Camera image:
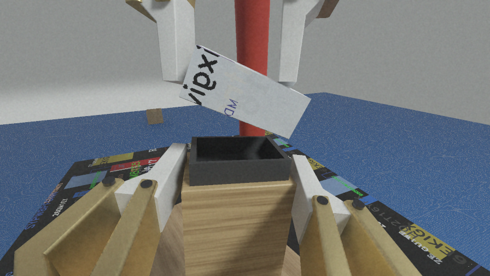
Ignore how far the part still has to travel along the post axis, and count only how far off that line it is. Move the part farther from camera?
No
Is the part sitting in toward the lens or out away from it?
out
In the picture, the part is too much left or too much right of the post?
Too much left
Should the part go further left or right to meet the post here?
right
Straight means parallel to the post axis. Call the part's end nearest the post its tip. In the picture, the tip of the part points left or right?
left
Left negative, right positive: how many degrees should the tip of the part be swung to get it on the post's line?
20°
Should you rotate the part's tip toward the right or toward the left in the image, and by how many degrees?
Toward the right, 20°
